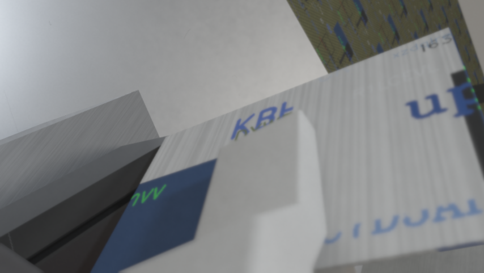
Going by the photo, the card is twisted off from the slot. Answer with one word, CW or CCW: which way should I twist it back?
CW

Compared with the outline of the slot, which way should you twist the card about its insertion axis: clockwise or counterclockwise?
Twist it clockwise.

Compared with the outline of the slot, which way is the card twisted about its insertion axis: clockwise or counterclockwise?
It's twisted counterclockwise.

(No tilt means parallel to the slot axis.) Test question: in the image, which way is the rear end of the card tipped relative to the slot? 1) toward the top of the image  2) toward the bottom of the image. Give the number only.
1

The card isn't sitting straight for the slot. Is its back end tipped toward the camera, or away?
Away

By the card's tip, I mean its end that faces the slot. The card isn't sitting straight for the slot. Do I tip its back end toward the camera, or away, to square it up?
Toward

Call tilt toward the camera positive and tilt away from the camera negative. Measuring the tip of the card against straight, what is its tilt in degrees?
+9°

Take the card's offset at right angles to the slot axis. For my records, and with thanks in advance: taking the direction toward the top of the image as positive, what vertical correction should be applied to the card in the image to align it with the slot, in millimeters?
-1.4 mm

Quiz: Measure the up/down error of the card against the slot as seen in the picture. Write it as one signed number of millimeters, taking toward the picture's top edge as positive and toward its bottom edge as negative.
+1.4 mm

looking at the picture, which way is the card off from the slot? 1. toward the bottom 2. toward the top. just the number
2
